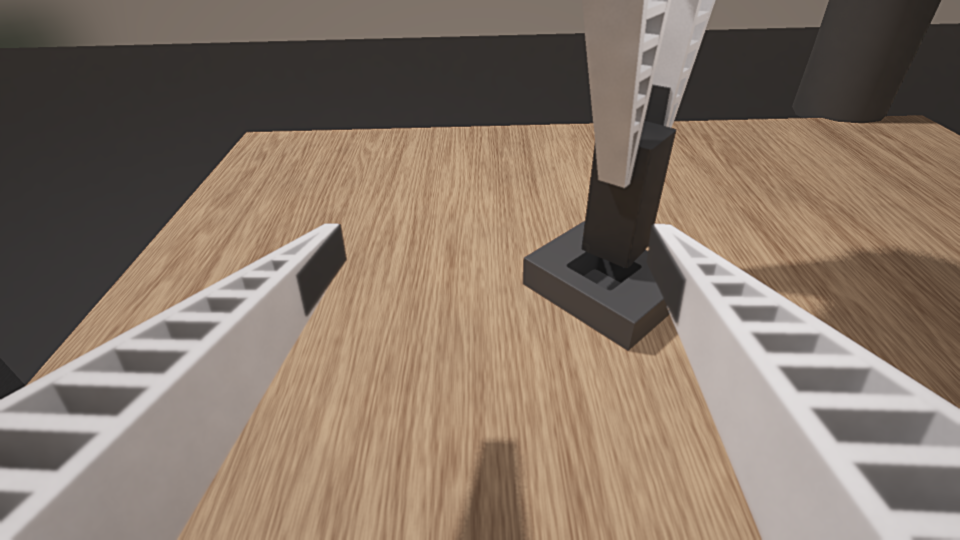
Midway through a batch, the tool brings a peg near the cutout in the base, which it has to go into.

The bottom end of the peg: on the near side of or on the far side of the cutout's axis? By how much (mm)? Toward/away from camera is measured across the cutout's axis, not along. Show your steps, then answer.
Tip at (615, 246), cutout at (603, 266)
Gap along the axis ≈ 7.1 mm
Pushed straight in, it lands at (613, 257)
Its miss has a component of 10.4 px to the far side
Scale that way ≈ 1.09 px/mm
Offset = 10.4 / 1.09 = 9.5 mm
Answer: 9.5 mm to the far side
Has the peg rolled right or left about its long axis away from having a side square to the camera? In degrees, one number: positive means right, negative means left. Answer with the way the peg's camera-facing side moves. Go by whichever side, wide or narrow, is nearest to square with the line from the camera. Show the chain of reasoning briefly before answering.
Across its tip, its midline runs from (593, 237) to (639, 256)
Square to the camera, that would run from (590, 242) to (642, 250)
So it's rolled about 22° left
Answer: -22
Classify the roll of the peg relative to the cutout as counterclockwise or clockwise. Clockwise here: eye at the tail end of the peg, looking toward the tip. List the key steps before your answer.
Across its tip, its midline runs from (593, 237) to (639, 256)
Matched to the cutout, that would run from (595, 236) to (637, 257)
So it's rolled about 7° counterclockwise
Answer: Counterclockwise
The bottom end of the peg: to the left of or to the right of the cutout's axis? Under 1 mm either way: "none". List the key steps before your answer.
Tip at (615, 246), cutout at (603, 266)
Gap along the axis ≈ 7.1 mm
Pushed straight in, it lands at (613, 257)
Its miss has a component of 8.3 px right
Scale that way ≈ 1.89 px/mm
Offset = 8.3 / 1.89 = 4.4 mm
Answer: Right
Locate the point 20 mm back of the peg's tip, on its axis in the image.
(621, 215)
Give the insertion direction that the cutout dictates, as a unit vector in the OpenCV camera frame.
[0.02, 0.78, 0.62]
